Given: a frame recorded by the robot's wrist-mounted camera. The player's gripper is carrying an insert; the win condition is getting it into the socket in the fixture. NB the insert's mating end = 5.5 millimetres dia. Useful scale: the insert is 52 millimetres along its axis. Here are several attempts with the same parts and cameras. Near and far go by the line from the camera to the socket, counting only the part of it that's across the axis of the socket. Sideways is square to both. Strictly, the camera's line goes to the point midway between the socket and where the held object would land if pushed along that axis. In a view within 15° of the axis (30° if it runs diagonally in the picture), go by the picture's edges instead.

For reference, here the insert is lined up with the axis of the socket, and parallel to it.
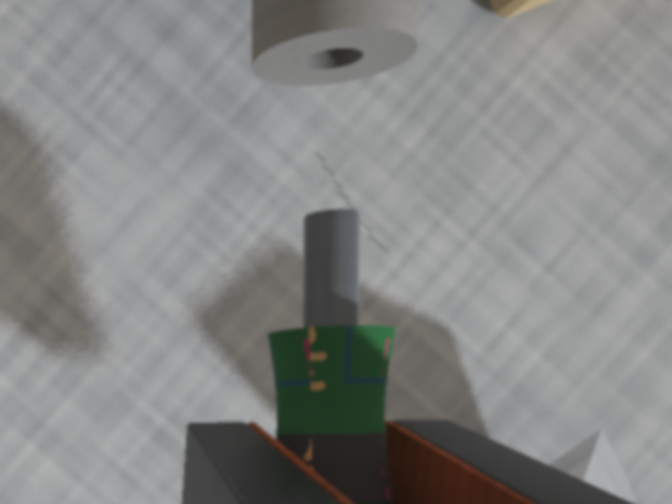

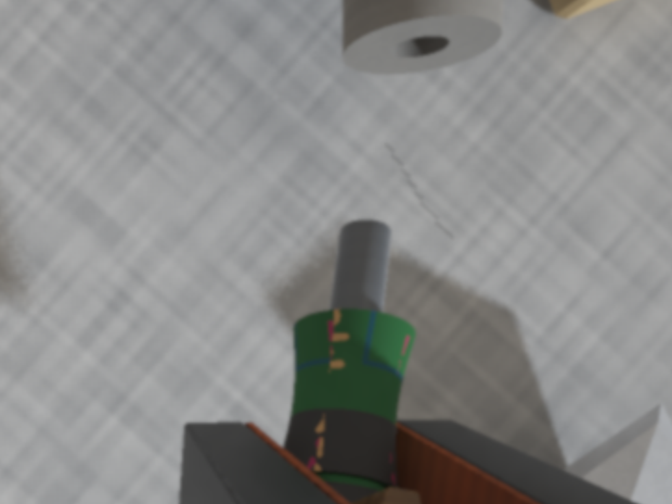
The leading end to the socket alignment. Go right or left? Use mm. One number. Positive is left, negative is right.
-5.4
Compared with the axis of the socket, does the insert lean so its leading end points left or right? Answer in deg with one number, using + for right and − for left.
5
